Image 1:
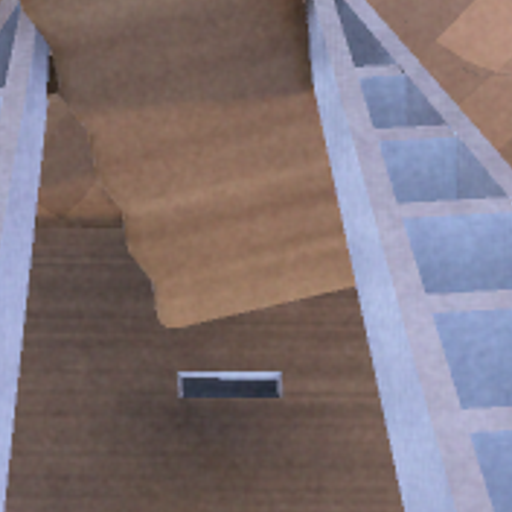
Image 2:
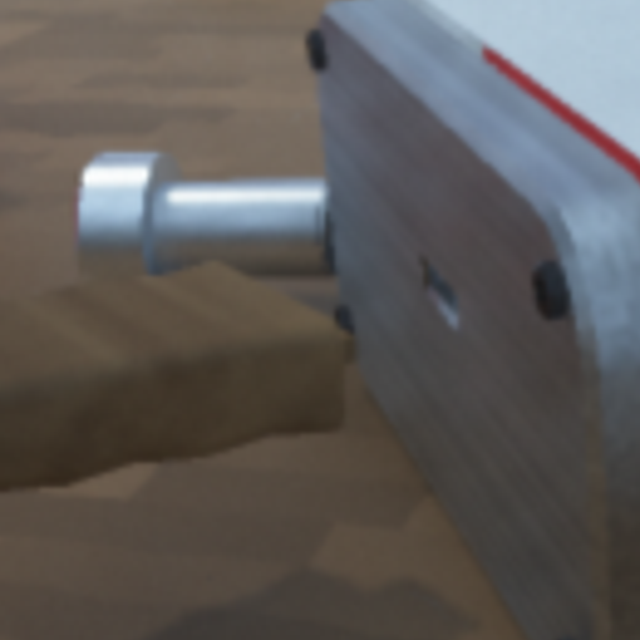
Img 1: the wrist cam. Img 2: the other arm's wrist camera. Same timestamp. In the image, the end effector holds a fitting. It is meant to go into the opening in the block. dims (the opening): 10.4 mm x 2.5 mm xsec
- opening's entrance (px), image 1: (230, 384)
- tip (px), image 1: (273, 296)
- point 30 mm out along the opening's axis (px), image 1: (253, 173)
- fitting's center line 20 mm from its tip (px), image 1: (231, 178)
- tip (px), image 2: (326, 333)
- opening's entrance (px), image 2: (439, 292)
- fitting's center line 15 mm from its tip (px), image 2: (168, 361)
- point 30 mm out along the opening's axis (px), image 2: (84, 352)
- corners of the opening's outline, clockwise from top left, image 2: (422, 259), (455, 299), (457, 327), (425, 286)
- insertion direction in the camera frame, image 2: [0.96, -0.18, 0.21]
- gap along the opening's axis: 9 mm
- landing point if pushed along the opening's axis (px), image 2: (430, 316)
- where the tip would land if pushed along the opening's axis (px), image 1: (266, 357)

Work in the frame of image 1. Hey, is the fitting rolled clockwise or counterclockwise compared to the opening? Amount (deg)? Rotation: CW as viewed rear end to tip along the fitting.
2° counterclockwise

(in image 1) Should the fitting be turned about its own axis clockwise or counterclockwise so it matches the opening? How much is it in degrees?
2° clockwise

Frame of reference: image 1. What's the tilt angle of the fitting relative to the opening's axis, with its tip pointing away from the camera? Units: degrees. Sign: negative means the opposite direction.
+10

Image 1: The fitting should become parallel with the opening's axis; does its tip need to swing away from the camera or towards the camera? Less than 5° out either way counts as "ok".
towards

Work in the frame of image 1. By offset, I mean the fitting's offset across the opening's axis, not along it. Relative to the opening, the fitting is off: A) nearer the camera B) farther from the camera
B

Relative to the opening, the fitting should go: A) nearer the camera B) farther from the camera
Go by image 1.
A

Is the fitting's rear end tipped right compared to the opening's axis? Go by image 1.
no

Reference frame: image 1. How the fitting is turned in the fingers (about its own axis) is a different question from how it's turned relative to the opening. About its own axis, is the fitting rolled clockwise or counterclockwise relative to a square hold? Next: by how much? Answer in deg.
3° counterclockwise

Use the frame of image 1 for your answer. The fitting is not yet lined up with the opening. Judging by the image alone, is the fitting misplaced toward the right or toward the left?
Toward the right
